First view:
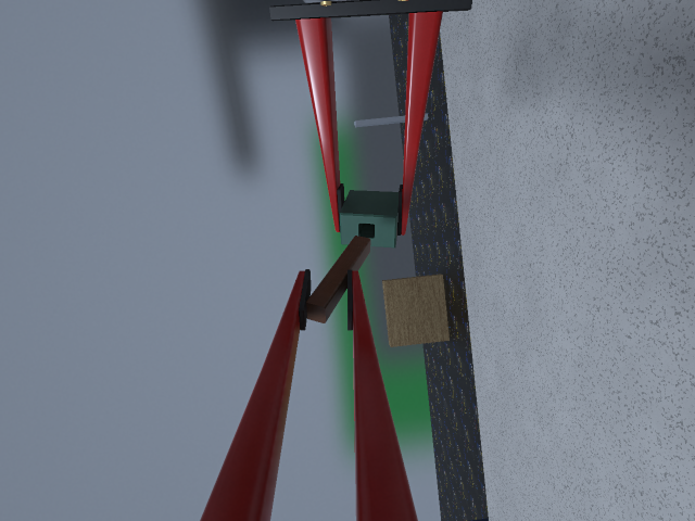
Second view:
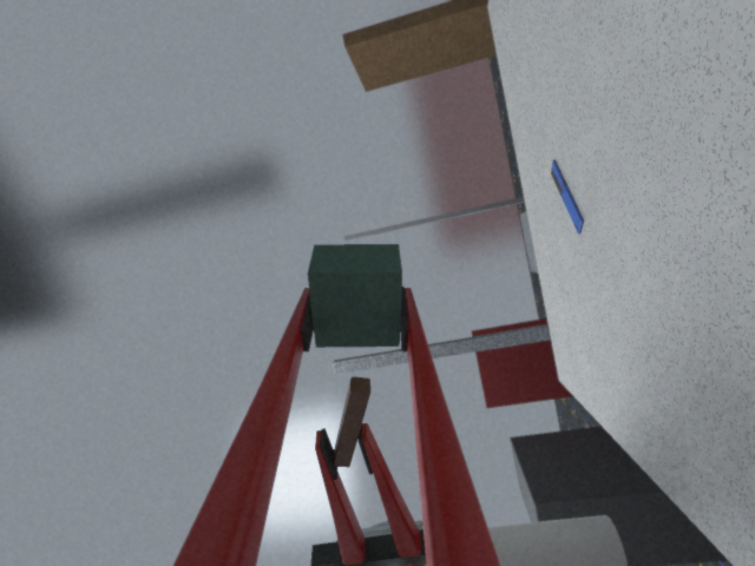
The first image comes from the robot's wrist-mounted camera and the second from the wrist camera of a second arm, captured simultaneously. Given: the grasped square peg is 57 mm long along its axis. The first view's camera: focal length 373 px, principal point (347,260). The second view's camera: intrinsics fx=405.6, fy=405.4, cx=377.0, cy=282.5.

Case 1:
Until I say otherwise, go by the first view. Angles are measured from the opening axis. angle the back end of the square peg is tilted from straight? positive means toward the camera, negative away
-4°
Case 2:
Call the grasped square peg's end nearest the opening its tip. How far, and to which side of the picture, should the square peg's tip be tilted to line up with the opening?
11° to the left
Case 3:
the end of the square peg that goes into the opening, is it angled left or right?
right
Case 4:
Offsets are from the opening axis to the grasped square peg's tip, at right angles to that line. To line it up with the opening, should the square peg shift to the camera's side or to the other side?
the other side
